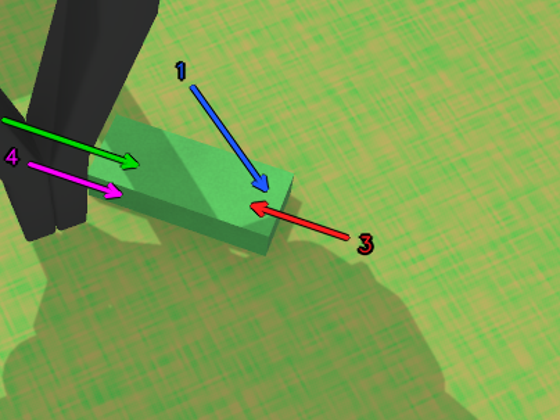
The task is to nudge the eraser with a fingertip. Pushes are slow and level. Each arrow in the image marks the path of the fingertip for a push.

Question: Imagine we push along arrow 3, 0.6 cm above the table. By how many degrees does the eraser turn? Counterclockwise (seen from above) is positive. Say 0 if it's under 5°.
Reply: 0
